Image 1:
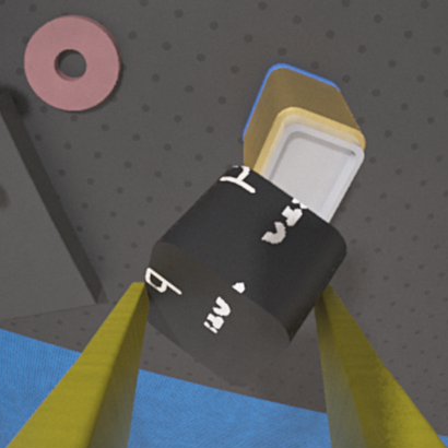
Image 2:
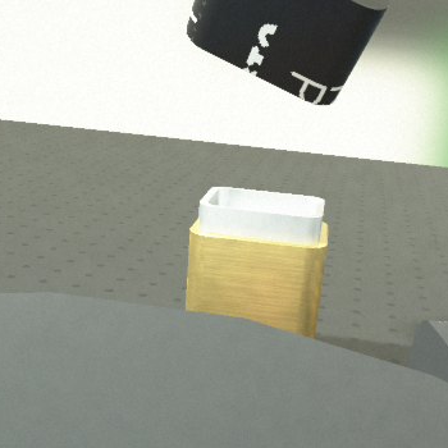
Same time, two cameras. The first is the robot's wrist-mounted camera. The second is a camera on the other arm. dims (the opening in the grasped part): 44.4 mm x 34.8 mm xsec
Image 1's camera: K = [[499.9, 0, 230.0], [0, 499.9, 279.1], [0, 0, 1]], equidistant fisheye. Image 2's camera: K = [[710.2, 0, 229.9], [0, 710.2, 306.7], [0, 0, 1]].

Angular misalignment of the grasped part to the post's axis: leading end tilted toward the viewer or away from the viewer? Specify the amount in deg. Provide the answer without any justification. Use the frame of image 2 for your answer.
away, 29°

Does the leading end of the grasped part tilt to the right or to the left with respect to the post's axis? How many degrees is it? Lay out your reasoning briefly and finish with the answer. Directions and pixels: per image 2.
Leading end at (270, 44)
10 mm back along its center line: (283, 16)
If it were straight, that would be at (274, 9)
The difference has a component of 10.0 px to the right
At about 3.34 px/mm, that's 10.0 / 3.34 = 3.0 mm
Its tail end leans asin(3.0 / 10) = 17° that way, so its leading end points to the left
Final answer: left, 17°

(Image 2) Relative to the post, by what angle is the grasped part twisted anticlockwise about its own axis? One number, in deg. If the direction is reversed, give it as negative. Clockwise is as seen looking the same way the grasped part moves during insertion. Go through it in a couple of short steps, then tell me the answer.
Across its leading end, its midline runs from (198, 8) to (342, 80)
Matched to the post, that would run from (197, 9) to (342, 79)
So it's rolled about 2° clockwise
Final answer: -2

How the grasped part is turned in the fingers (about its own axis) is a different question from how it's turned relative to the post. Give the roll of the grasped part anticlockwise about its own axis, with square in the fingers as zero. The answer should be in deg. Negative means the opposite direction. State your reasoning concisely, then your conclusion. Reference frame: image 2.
Across its leading end, its midline runs from (198, 8) to (342, 80)
Square in the fingers, that would run from (194, 20) to (342, 67)
So it's rolled about 17° clockwise
Final answer: -17

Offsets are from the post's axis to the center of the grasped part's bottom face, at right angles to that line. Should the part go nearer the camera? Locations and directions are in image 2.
No

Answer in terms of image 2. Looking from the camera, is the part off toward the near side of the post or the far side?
Near side
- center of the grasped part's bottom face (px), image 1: (265, 246)
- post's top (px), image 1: (306, 181)
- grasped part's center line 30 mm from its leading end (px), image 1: (208, 318)
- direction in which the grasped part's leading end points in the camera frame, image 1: [0.54, -0.67, 0.51]
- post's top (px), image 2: (264, 201)
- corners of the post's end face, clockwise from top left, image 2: (213, 185), (324, 197), (322, 218), (197, 204)
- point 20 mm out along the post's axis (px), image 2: (269, 145)
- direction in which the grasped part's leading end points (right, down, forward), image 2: [-0.33, 0.57, 0.75]
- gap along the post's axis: 53.2 mm
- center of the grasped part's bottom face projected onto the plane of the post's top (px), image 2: (255, 213)
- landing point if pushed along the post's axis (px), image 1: (259, 163)
